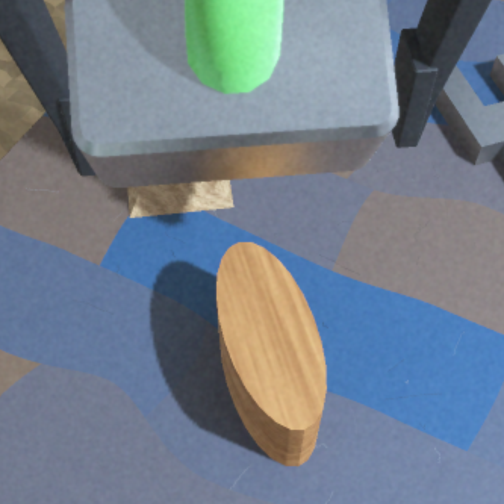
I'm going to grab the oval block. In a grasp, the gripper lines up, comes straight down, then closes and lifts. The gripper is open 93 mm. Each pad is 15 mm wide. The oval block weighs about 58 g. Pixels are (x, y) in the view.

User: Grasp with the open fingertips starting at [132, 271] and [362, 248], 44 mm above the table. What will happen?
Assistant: The fingers miss it, and close on air.
